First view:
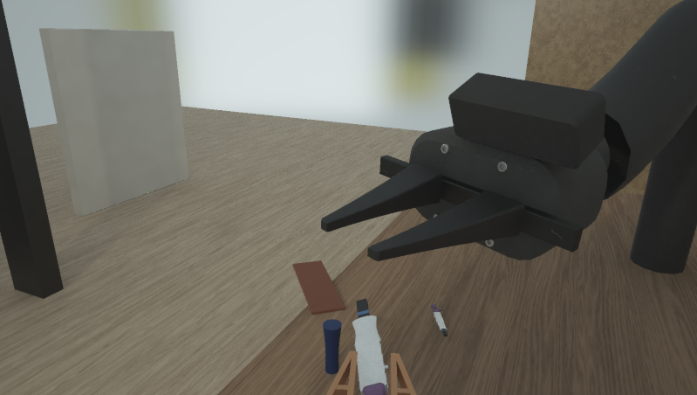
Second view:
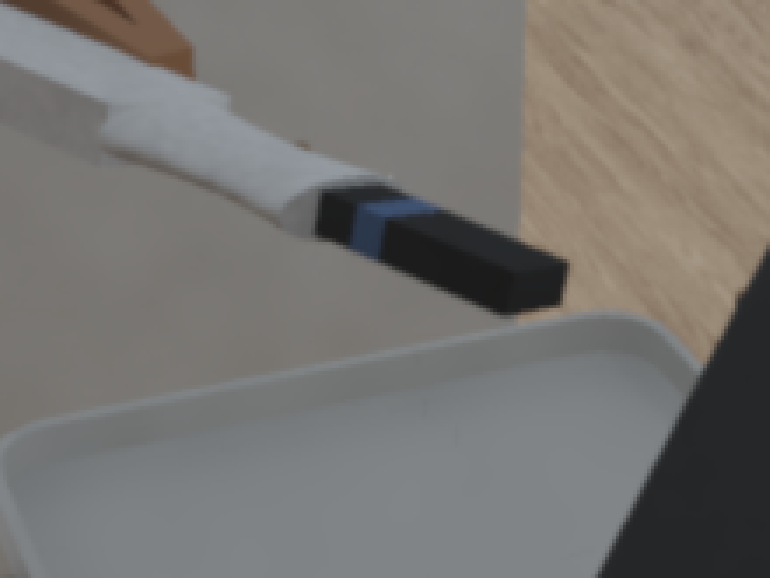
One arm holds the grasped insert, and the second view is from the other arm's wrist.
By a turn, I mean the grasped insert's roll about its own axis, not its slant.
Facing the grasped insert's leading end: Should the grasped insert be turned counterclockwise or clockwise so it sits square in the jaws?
Counterclockwise
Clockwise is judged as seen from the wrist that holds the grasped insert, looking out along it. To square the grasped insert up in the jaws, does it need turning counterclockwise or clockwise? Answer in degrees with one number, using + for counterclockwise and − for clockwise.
-15
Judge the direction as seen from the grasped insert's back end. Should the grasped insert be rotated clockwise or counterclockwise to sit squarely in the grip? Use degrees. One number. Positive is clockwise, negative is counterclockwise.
15
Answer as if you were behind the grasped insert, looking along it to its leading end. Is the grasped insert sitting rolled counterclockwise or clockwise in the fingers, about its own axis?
Counterclockwise
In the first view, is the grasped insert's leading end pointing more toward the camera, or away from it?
Away
